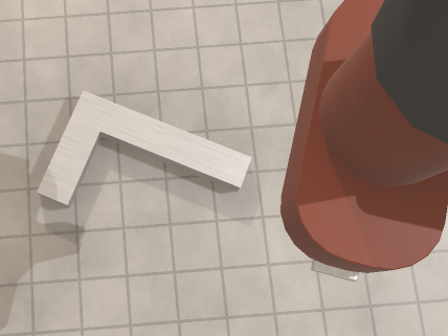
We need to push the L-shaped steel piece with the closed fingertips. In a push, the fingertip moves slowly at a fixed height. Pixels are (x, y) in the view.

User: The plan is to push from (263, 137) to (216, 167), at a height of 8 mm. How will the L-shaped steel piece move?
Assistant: It slides, and turns clockwise by about 15° (seen from above).
